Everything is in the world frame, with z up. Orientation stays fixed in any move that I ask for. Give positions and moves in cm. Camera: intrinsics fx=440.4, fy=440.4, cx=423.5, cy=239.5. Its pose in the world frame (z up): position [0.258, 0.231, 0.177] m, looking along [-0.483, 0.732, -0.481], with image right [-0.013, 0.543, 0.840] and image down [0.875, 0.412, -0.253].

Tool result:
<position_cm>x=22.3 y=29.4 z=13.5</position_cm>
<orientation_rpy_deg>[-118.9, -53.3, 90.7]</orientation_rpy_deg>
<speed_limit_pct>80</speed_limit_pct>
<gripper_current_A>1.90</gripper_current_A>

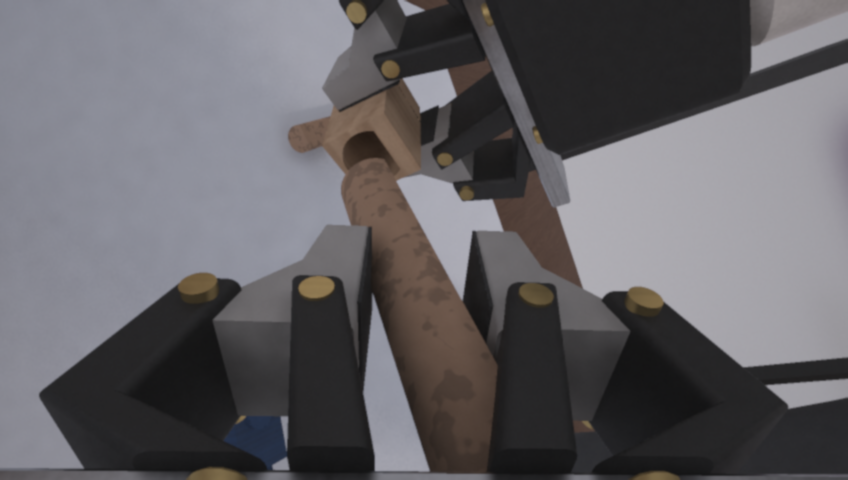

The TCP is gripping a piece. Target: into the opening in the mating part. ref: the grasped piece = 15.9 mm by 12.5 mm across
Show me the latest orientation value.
[-118.9, -53.3, 90.7]
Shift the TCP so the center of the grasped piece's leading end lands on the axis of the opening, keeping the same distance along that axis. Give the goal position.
x=22.3 y=29.3 z=13.4
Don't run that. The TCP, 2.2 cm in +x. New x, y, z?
x=24.5 y=29.4 z=13.5
